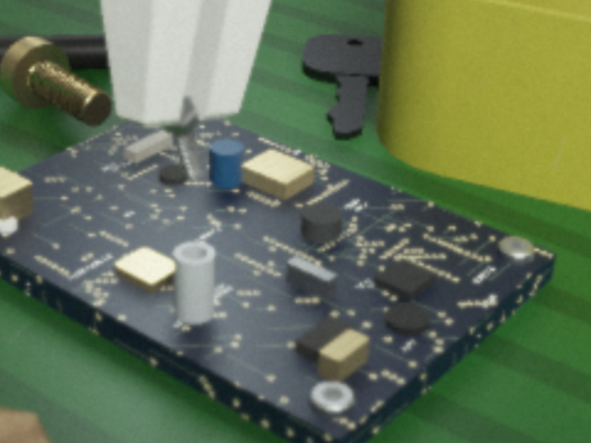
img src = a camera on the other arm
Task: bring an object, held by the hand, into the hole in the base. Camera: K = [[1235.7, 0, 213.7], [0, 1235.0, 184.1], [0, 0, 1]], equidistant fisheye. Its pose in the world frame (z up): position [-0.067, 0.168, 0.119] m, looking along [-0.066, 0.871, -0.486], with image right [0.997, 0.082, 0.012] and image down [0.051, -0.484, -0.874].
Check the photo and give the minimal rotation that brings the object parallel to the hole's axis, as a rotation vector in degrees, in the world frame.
[-32, 5, 0]
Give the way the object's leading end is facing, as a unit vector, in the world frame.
[0.08, 0.52, -0.85]
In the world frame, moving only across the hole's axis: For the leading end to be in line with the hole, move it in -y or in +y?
+y
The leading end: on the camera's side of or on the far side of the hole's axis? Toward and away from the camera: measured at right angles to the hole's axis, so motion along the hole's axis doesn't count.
camera's side
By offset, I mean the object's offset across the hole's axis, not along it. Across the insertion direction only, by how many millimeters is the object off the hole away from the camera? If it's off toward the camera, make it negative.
-2.4 mm
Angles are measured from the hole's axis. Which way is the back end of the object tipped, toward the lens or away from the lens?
Toward the lens
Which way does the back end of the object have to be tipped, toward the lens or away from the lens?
Away from the lens
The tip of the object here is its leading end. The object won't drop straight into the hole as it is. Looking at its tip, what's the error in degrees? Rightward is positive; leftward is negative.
+7.4°
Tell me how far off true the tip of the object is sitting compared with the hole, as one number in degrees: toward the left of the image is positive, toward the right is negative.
-7.4°
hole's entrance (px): [194, 252]
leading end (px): [194, 173]
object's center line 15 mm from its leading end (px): [180, 118]
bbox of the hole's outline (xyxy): [181, 246, 207, 259]
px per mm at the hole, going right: 6.5
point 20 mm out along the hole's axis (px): [194, 137]
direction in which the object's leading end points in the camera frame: [0.11, 0.49, 0.86]
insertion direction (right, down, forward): [-0.01, 0.87, 0.49]
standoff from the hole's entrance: 15.4 mm
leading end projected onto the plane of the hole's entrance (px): [193, 261]
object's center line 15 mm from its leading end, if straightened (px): [194, 79]
